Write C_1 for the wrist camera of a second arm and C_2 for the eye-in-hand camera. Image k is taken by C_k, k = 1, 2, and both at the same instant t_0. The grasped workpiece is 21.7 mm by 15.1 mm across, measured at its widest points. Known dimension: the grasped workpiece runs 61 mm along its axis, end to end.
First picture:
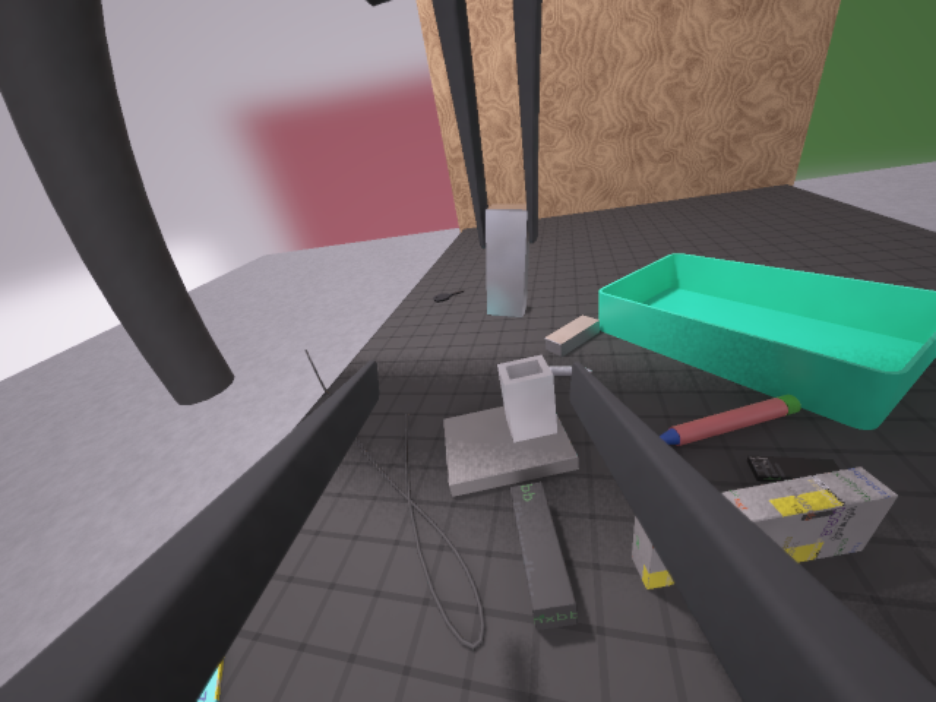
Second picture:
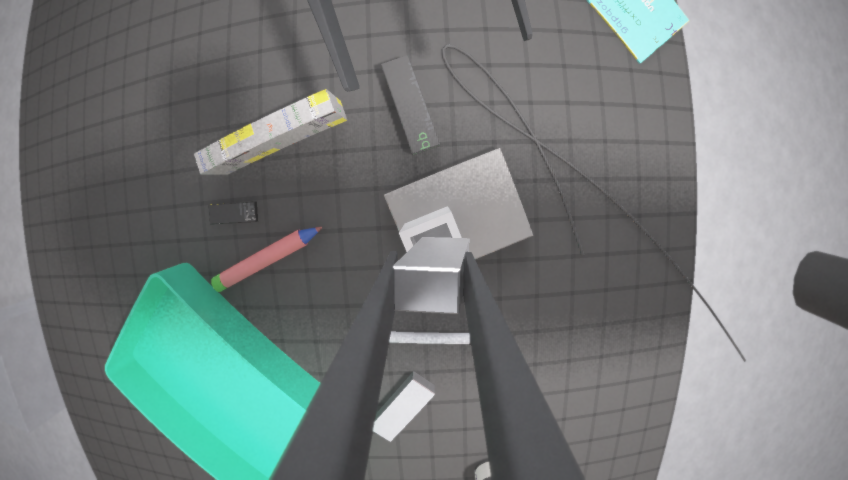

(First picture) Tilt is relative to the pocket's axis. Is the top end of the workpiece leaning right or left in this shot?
Right.

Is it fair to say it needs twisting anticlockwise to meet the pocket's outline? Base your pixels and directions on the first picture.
Yes

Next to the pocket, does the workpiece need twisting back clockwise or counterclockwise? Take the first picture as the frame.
counterclockwise

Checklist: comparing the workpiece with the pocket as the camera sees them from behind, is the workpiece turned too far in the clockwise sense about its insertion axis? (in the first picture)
Yes

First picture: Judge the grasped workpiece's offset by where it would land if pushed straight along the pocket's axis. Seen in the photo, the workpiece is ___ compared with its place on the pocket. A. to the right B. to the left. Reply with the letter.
B

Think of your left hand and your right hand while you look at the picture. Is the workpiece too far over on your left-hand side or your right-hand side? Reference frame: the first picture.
It's too far over on the left-hand side.
